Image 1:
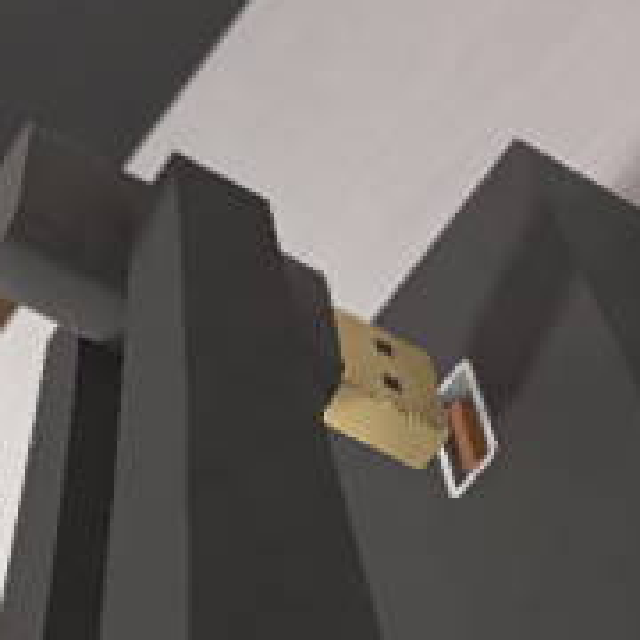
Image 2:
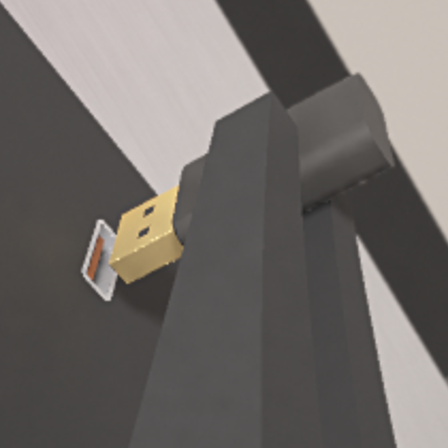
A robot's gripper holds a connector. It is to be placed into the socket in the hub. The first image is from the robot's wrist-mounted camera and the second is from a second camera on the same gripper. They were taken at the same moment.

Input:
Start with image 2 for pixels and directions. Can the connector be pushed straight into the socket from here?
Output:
Yes. It's lined up and straight, so slide it straight in.

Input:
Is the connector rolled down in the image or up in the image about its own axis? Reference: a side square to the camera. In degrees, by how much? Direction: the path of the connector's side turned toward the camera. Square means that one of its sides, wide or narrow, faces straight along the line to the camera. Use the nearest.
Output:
Down, 27 degrees
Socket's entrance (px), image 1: [460, 426]
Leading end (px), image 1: [426, 410]
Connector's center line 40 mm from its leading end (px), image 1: [21, 207]
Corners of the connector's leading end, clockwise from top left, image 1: [430, 353], [454, 435], [422, 472], [401, 388]
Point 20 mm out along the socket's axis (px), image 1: [268, 330]
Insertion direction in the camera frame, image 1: [0.86, 0.44, 0.25]
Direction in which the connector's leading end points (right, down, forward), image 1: [0.86, 0.44, 0.25]
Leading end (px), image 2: [123, 249]
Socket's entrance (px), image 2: [103, 258]
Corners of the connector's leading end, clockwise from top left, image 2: [121, 214], [138, 235], [126, 285], [107, 264]
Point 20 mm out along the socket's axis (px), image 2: [217, 199]
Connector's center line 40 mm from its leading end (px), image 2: [363, 123]
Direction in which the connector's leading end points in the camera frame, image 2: [-0.85, 0.46, 0.25]
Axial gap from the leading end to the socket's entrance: 3.7 mm
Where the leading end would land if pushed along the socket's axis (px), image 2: [103, 259]
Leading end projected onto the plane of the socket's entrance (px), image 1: [460, 428]
